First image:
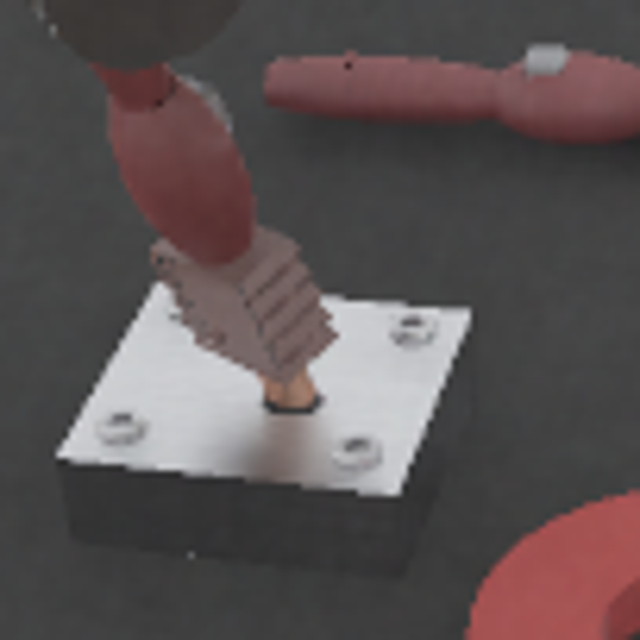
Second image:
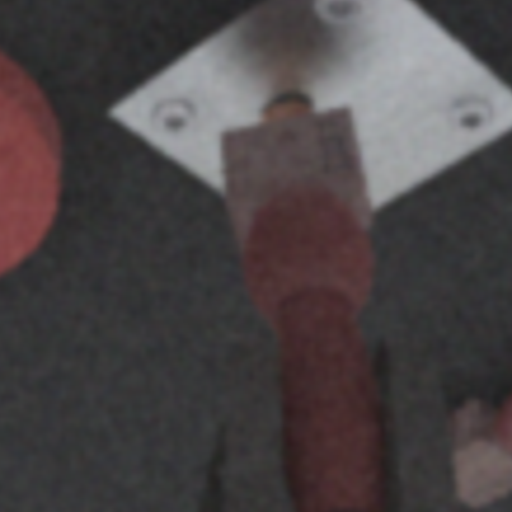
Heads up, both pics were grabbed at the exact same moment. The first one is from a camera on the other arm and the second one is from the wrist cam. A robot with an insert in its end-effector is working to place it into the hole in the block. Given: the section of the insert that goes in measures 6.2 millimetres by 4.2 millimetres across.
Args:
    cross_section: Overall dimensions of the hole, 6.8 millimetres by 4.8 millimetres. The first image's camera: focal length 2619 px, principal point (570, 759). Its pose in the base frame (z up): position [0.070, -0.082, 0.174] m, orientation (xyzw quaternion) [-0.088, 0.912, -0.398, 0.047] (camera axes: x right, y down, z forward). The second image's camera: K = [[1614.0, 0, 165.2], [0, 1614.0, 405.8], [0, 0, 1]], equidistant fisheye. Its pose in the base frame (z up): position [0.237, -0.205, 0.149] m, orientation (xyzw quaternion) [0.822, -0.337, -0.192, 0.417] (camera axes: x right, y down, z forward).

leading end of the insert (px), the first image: (292, 393)
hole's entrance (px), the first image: (291, 400)
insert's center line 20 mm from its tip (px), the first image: (223, 252)
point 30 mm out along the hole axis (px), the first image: (265, 152)
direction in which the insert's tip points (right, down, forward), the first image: [0.27, 0.62, 0.74]
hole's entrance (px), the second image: (286, 111)
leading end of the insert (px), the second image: (287, 117)
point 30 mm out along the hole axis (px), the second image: (290, 309)
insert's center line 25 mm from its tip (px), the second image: (303, 229)
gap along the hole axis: 0.8 mm
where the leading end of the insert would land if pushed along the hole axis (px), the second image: (287, 113)
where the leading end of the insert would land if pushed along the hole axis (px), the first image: (293, 399)
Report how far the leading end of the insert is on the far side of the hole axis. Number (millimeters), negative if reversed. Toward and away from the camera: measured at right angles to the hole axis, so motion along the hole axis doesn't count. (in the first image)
0.2
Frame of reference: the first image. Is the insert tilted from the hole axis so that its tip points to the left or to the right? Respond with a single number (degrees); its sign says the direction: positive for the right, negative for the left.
16
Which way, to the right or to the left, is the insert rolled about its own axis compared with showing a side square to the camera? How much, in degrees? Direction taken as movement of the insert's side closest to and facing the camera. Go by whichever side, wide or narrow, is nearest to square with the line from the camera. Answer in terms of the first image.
Can't tell exactly from this view: somewhere between 4° right and 48° right. A closer look or another angle would help.
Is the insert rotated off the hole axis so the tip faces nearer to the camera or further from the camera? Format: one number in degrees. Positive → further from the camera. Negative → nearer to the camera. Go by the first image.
5
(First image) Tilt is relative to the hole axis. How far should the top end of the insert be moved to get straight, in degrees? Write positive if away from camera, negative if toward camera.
+5°
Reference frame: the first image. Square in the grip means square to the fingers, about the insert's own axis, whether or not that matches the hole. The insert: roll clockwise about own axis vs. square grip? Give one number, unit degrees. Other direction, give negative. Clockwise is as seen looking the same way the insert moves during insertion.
-14
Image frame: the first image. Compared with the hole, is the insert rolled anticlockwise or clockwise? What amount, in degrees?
32° clockwise
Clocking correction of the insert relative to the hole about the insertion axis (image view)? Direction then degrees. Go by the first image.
CCW 32 deg
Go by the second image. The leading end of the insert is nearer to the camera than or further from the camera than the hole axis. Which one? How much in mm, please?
0.2 mm further
